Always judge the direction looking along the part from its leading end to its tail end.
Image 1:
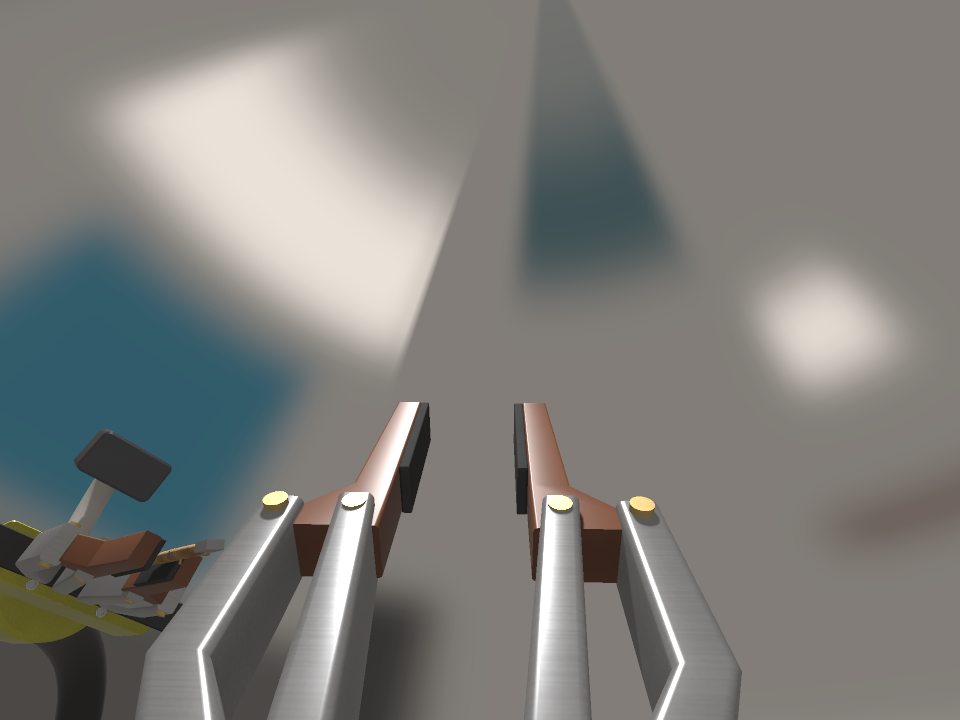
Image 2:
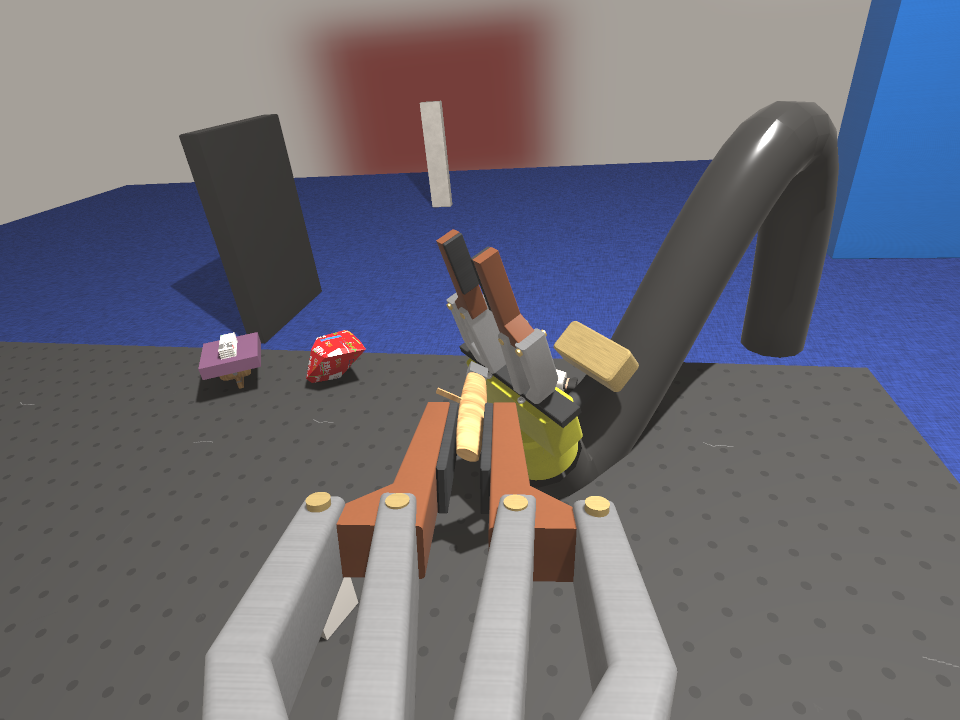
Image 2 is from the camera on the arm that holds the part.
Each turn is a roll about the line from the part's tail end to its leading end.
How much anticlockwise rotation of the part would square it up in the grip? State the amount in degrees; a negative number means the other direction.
-25
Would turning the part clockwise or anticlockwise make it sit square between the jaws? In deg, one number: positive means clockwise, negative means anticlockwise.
25
